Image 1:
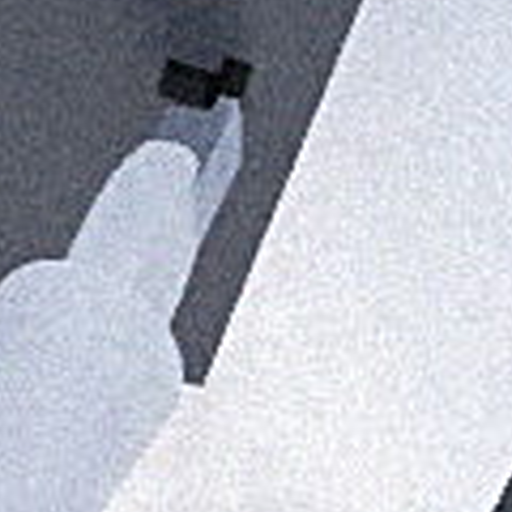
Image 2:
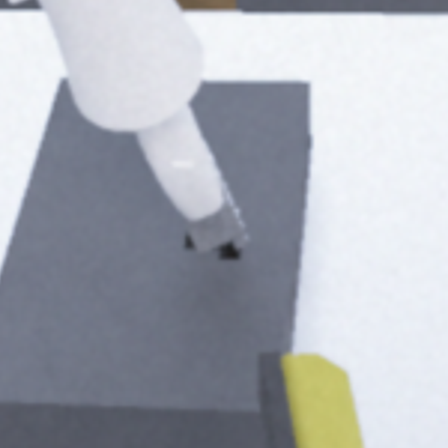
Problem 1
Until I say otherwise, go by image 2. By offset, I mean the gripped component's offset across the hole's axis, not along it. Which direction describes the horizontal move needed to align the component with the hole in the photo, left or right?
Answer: Left
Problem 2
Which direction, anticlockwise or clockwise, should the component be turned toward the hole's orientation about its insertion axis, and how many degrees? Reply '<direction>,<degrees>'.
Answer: clockwise,20
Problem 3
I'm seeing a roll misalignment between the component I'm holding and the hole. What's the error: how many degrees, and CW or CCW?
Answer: 20° CCW
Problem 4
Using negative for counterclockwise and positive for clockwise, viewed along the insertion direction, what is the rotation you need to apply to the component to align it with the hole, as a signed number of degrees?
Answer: +20°
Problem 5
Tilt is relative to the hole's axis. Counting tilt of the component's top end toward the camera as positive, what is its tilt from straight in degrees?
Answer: 11°
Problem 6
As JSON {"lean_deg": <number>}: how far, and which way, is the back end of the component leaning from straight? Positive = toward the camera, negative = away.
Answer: {"lean_deg": 11}
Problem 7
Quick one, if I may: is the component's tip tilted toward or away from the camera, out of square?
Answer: Away
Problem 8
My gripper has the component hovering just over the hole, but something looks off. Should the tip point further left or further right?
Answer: Further left.
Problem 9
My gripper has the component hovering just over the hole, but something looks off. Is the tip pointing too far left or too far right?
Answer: Too far right.
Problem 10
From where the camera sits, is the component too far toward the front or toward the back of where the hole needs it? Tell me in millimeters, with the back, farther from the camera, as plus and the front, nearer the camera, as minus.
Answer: -2 mm
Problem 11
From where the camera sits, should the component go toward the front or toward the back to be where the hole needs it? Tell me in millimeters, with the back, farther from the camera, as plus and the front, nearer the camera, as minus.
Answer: +2 mm
